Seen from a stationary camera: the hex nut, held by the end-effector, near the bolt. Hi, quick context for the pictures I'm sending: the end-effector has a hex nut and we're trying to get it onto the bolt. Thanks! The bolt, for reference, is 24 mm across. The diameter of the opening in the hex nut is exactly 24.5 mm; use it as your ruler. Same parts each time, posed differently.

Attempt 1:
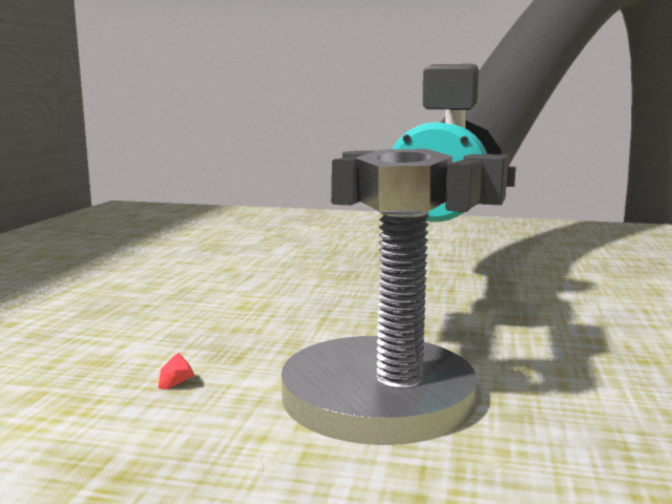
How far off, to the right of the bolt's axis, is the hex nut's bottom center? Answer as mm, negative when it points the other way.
0
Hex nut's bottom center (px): (403, 200)
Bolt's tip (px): (404, 209)

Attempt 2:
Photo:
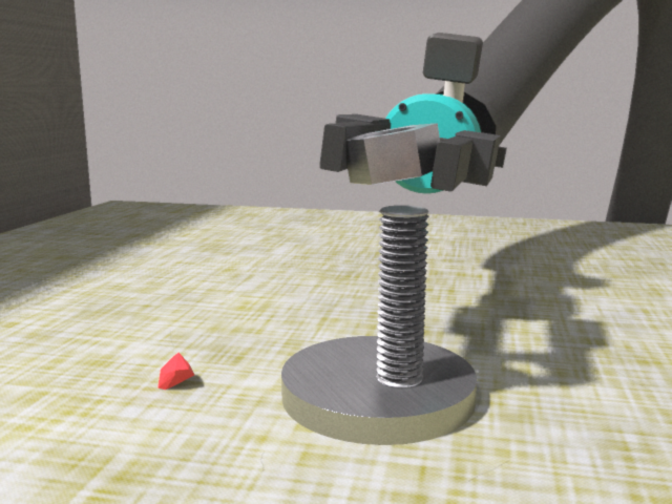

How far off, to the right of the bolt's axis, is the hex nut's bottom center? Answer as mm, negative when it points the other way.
-4
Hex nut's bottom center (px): (396, 175)
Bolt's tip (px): (404, 209)

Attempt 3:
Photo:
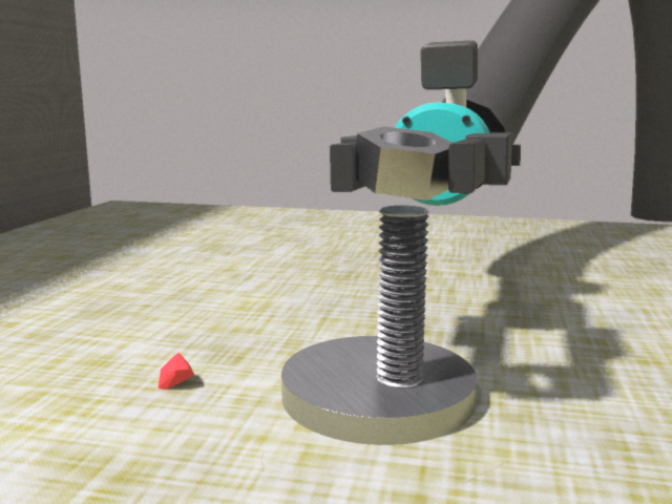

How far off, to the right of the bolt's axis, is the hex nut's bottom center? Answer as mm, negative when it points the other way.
-2
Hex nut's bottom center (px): (401, 183)
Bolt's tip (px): (404, 209)

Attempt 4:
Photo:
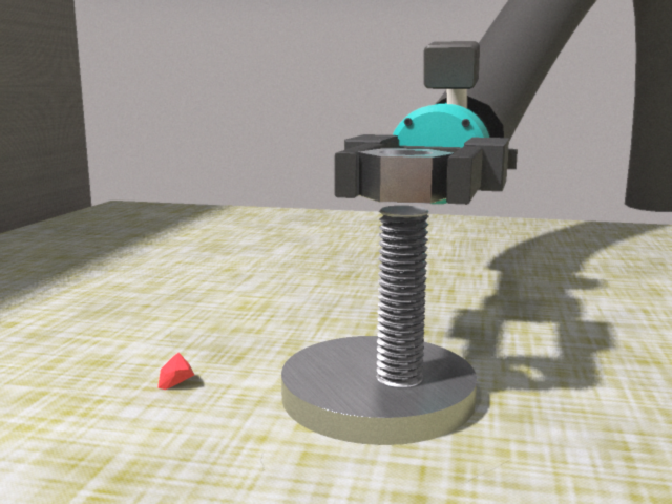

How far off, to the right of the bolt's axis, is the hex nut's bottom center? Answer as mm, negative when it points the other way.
0
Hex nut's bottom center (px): (404, 196)
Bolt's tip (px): (404, 209)

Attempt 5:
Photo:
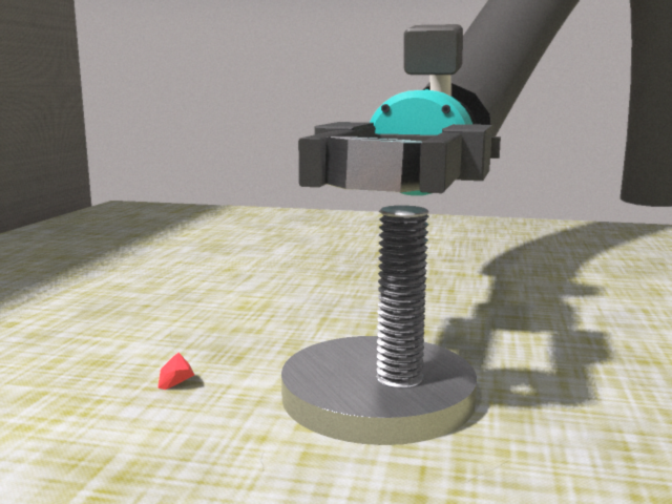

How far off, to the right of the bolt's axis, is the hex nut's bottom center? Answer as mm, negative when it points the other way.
-14
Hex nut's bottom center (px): (374, 186)
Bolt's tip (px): (404, 209)

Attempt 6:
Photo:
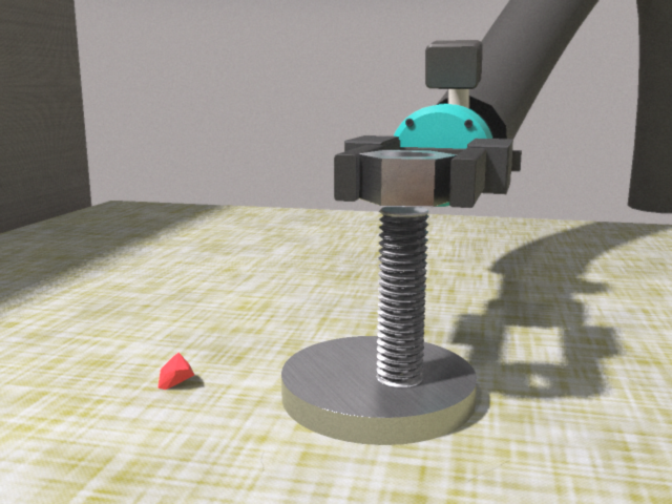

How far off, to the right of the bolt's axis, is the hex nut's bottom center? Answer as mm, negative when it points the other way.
1
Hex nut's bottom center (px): (406, 199)
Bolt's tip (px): (404, 209)

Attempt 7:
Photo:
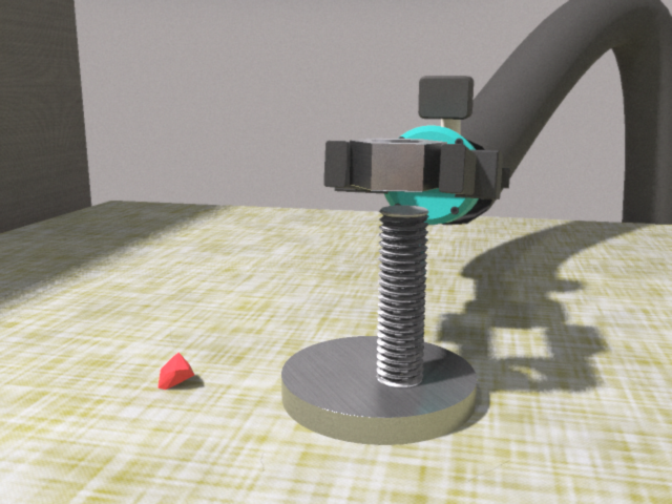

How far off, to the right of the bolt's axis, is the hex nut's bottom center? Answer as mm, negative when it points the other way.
-4
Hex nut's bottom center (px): (396, 185)
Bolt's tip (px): (404, 209)

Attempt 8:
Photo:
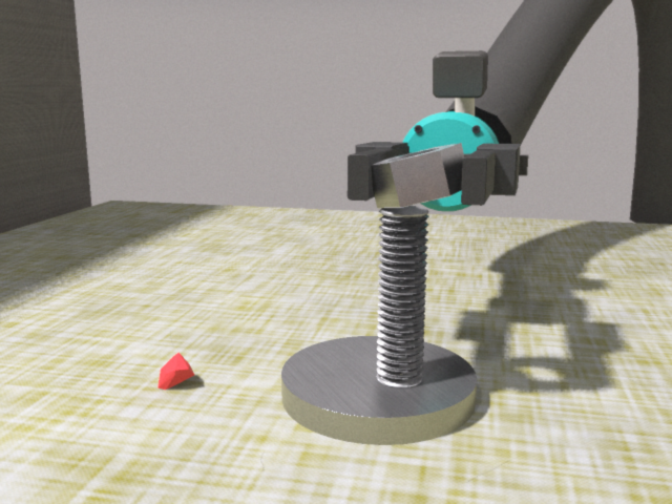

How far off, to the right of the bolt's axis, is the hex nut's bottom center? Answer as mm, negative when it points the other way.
9
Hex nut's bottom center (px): (423, 197)
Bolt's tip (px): (404, 209)
